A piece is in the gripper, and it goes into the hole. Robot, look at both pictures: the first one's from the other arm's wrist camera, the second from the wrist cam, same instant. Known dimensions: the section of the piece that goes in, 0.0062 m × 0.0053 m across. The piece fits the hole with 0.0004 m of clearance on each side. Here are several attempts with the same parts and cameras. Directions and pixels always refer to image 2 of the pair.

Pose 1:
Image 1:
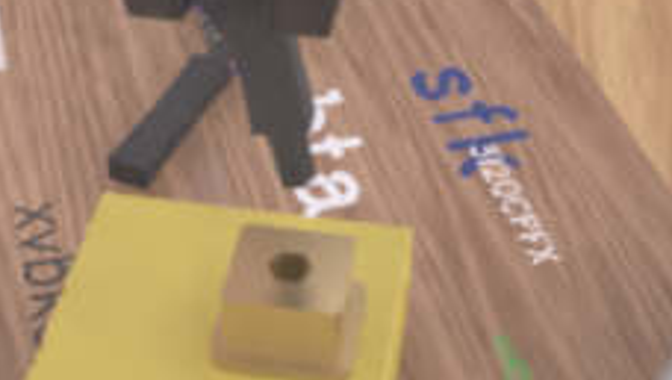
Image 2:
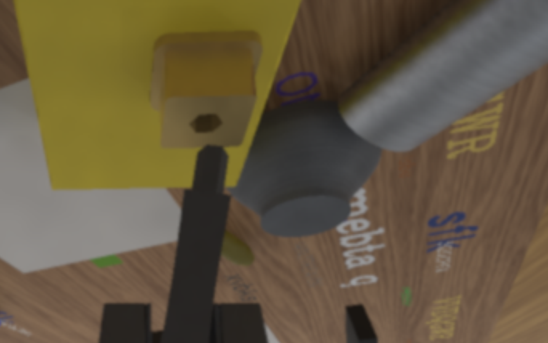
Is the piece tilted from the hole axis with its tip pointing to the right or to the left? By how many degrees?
Right, 11 deg

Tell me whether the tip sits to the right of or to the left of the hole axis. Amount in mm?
Right, 1.1 mm

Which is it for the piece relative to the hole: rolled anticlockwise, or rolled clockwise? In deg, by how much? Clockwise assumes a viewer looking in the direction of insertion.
Anticlockwise, 1 deg

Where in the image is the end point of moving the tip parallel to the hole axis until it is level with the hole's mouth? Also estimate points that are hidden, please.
(209, 101)

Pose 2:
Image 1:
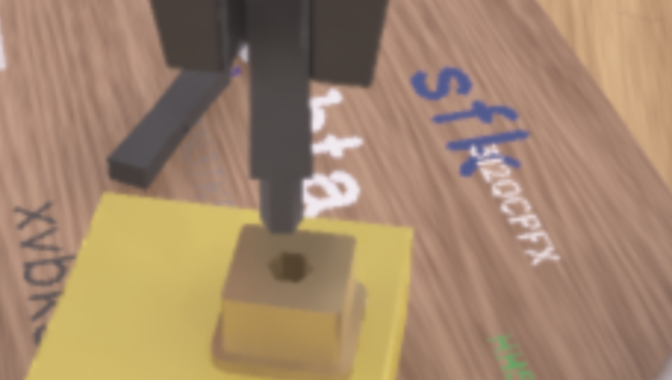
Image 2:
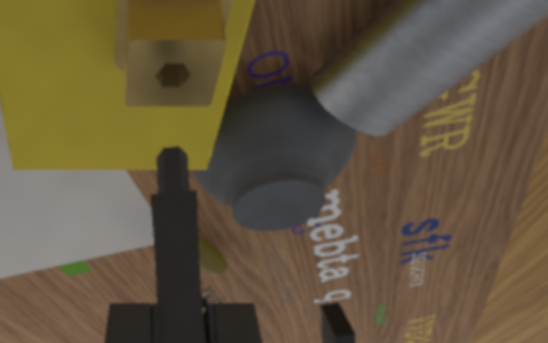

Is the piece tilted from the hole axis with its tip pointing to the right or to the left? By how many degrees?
0 deg

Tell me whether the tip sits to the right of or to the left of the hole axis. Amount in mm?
Left, 1.1 mm

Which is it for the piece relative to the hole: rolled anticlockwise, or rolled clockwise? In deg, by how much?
Anticlockwise, 10 deg

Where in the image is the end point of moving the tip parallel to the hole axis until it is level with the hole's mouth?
(168, 97)

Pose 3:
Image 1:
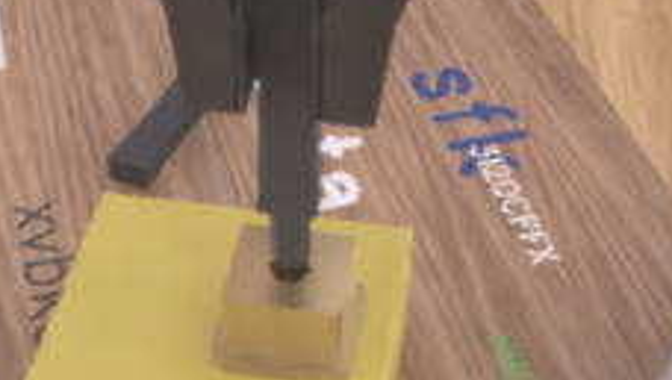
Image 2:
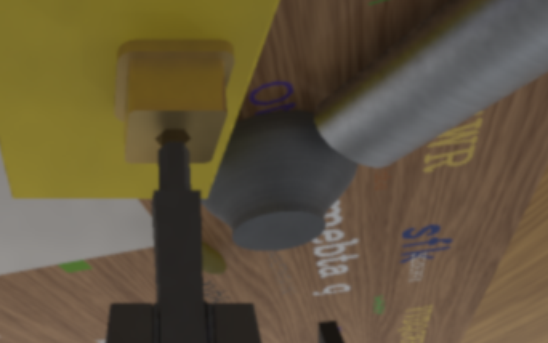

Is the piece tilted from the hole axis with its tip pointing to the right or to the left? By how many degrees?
0 deg

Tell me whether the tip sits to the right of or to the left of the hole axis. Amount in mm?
0.0 mm

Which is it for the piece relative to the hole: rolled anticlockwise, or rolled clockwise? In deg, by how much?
0 deg

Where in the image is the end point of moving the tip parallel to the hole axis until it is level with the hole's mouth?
(173, 138)

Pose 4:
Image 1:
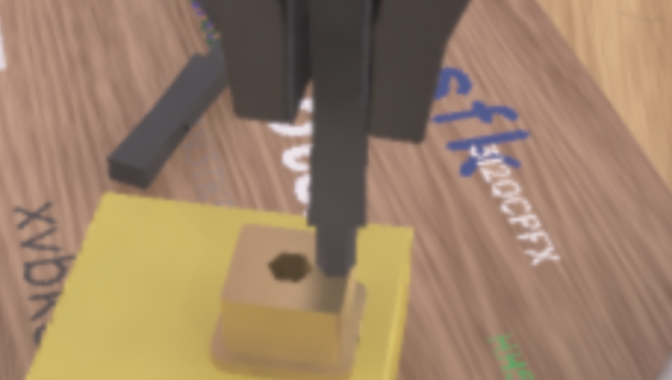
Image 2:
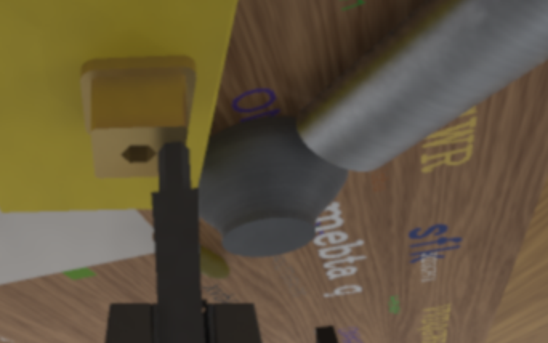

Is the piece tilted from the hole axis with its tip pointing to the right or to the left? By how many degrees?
0 deg

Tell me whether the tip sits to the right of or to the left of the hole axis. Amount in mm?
Right, 6.7 mm

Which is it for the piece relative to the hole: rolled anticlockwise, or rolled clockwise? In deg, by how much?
Anticlockwise, 8 deg

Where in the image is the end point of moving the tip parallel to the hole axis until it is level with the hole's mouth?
(173, 149)

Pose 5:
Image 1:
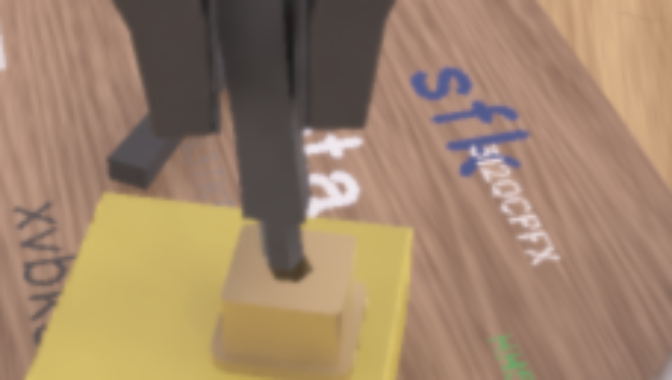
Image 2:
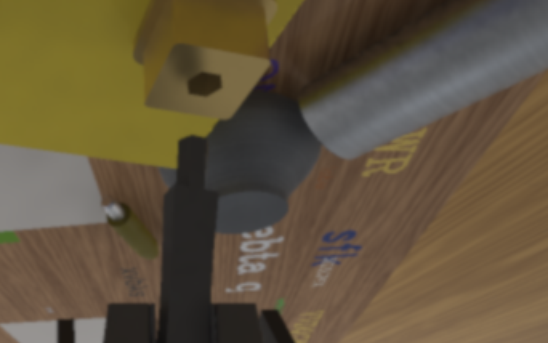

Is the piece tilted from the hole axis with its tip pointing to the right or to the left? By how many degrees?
Right, 6 deg

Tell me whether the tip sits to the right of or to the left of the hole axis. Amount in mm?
Left, 2.6 mm

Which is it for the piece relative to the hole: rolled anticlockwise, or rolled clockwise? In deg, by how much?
Clockwise, 1 deg

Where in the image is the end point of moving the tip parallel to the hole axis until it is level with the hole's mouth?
(191, 105)

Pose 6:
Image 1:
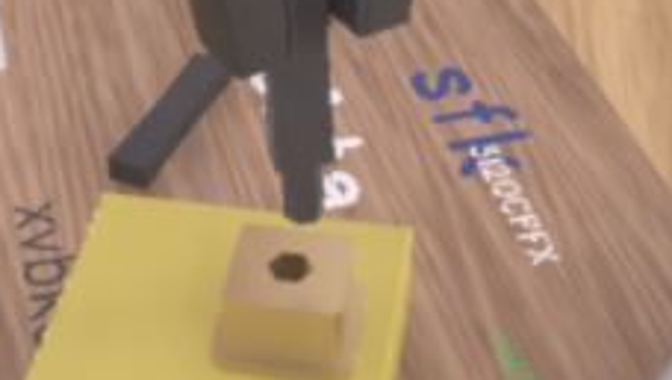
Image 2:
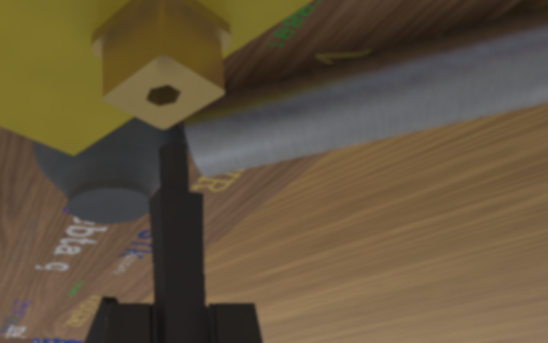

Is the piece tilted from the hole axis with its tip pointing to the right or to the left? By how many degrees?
0 deg

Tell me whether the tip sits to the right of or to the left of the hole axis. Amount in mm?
Right, 1.5 mm

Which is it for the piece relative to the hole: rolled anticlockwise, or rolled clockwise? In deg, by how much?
Anticlockwise, 24 deg

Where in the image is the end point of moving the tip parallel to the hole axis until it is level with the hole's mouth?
(171, 99)
